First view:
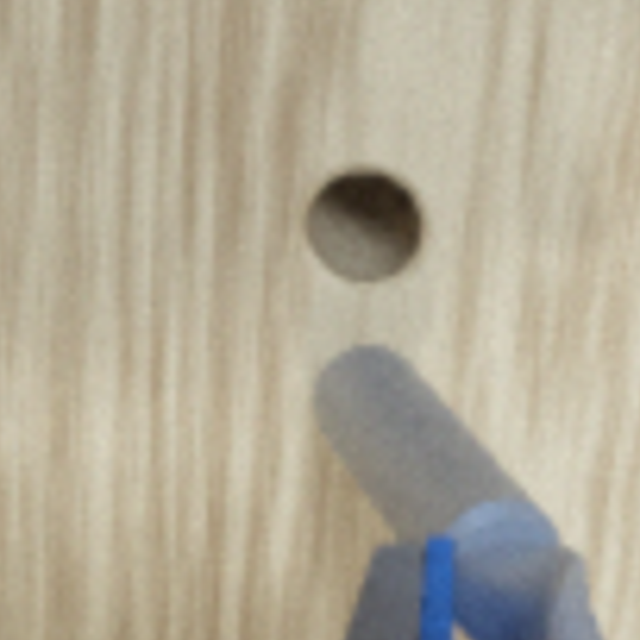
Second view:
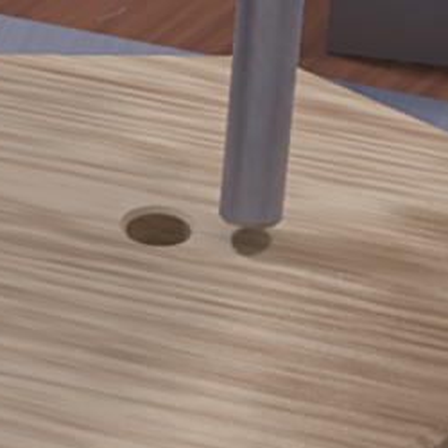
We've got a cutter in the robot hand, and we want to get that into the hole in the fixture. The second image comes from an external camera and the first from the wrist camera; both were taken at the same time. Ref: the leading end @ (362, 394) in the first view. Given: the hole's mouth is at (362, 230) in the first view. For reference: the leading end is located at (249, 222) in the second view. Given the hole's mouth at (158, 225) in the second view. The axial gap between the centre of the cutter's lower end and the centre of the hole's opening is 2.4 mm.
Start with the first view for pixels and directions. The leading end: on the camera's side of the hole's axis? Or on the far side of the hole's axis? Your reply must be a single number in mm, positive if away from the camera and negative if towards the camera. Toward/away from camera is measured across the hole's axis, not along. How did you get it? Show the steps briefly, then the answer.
The first view: leading end at (362, 394), hole at (362, 230)
The second view: leading end at (249, 222), hole at (158, 225)
Let g be the gap along the axis, d the offset away from the first view's camera, and s the offset to the right in the first view
s ≈ 2.6 mm
In the first view it looks 11.2 mm out along the axis: 0.31 g + 0.95 d - 0.03 s = 11.2
In the second view it looks 0.9 mm out along the axis: 0.85 g - 0.21 d + 0.48 s = 0.9
Solving: g = 2.3 mm, d = 11.1 mm
Answer: 11.1
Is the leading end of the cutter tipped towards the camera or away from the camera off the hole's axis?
away
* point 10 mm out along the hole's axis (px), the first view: (350, 277)
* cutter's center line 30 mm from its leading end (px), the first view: (500, 566)
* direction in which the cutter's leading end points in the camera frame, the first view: [-0.34, -0.34, 0.88]
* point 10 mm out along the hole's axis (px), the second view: (162, 155)
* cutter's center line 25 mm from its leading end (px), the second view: (268, 17)
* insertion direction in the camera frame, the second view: [-0.03, 0.80, 0.60]
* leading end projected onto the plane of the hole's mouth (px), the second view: (248, 239)
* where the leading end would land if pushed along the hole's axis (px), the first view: (365, 381)
